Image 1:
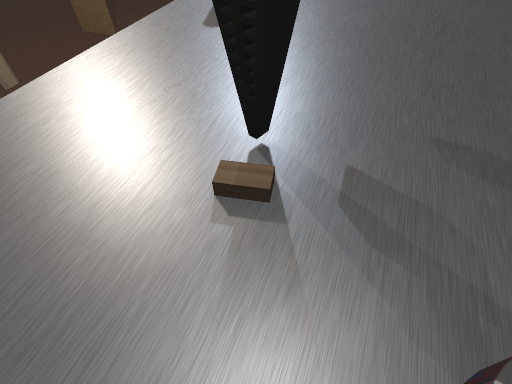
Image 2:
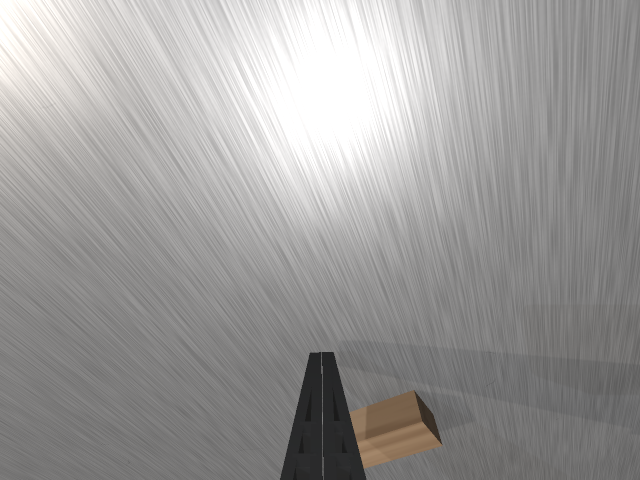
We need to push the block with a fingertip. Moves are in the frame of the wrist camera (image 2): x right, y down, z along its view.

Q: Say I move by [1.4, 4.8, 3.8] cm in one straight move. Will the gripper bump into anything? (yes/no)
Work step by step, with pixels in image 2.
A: Path of the gripper's tip: [321, 365] to [352, 440]
Height above the table: 0.7 cm to 0.0 cm
After 3.4 cm, a finger hits the block at [354, 443].
Answer: yes
